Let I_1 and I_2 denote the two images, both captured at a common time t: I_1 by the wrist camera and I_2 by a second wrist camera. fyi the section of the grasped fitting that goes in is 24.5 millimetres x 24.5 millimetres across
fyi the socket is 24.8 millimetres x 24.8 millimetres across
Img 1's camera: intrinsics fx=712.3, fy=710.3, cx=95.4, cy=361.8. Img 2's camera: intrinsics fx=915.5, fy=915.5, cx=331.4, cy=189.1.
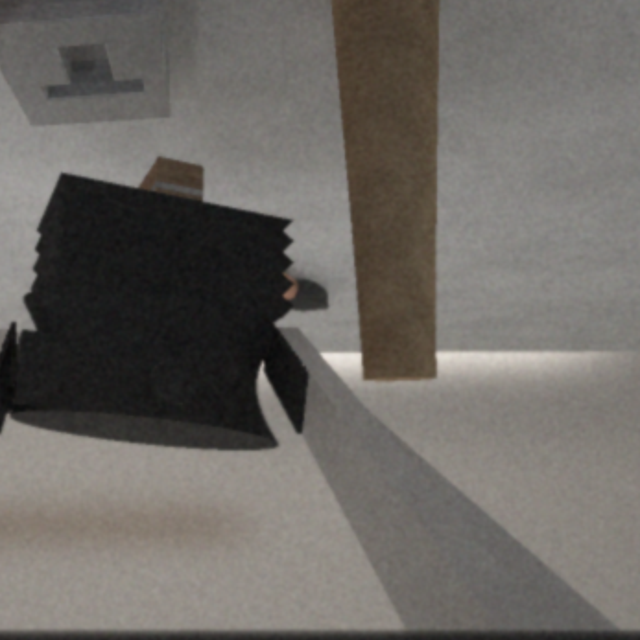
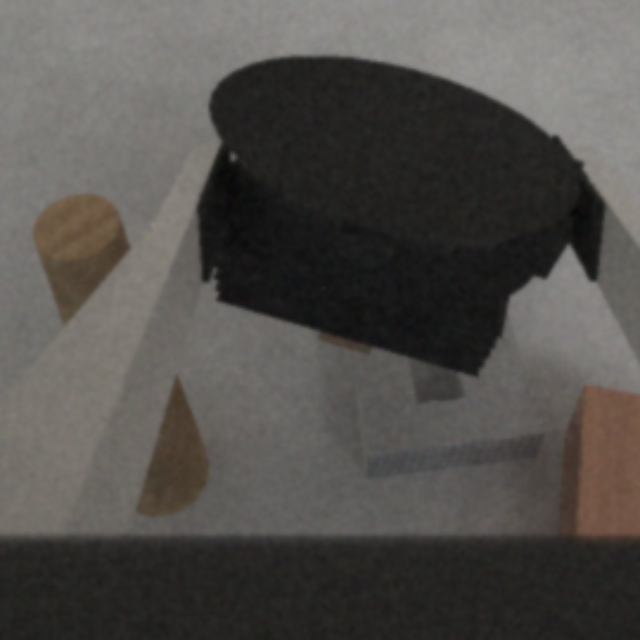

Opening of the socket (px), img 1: (89, 73)
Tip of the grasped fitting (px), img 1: (161, 186)
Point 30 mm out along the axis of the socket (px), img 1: (89, 195)
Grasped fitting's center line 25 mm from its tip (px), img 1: (156, 287)
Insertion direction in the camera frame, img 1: [0.00, -1.00, 0.08]
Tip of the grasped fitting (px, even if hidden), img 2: (359, 295)
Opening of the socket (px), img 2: (430, 352)
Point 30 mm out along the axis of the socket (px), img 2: (439, 276)
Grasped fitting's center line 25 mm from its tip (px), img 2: (371, 239)
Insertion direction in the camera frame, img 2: [0.01, 0.67, 0.75]
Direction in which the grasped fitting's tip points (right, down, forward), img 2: [-0.06, 0.51, 0.86]
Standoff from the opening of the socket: 30 mm
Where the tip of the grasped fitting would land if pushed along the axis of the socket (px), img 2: (358, 370)
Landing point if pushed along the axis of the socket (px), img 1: (160, 63)
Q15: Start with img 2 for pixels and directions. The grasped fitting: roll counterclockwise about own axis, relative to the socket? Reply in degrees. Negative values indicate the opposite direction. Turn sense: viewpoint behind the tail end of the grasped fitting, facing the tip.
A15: -23
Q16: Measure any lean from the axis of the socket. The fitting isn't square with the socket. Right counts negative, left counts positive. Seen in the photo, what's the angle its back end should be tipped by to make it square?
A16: 5°
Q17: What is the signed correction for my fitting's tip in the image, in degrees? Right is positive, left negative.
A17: 5°
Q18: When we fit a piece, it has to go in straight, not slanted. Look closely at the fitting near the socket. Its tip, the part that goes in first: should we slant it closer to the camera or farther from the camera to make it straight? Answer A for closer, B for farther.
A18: A
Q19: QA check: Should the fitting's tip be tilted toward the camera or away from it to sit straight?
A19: The tip should be tilted 11° toward the camera.
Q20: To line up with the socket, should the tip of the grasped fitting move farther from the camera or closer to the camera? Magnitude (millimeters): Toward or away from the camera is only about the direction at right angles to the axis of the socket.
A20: 6 mm farther
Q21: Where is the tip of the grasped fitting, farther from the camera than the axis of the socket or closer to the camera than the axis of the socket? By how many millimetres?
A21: 6 mm closer
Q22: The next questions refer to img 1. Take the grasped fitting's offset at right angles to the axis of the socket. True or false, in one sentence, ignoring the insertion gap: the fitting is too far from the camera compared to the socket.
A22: False, it is not too far from the camera.
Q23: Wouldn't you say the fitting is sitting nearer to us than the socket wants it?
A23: Yes
